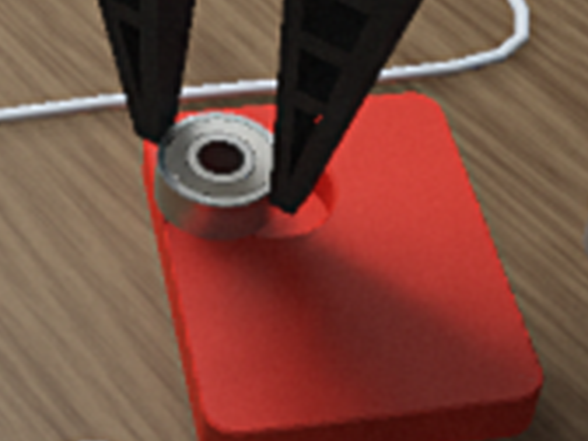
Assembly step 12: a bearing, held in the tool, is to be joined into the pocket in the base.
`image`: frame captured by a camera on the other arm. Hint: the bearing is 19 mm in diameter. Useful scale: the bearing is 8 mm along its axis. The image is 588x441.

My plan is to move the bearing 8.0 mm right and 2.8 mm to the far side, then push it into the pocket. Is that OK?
Yes. It's already straight, so go ahead.

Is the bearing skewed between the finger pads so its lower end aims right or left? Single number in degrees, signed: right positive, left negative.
0

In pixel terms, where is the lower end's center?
(216, 192)

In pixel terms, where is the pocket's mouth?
(271, 187)

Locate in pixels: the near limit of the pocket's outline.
(267, 234)

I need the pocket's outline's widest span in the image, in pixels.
127 px

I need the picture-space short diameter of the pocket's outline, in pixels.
91 px

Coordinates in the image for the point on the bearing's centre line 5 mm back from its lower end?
(219, 169)

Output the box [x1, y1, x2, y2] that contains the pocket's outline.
[207, 142, 334, 234]

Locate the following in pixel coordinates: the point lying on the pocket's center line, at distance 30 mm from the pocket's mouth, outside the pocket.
(286, 37)

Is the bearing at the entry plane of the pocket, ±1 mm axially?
yes

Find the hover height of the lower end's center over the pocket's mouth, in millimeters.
0.8 mm

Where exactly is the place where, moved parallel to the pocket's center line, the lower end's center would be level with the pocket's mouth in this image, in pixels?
(216, 195)

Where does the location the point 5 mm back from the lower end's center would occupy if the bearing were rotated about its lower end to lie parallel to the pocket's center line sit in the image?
(218, 168)
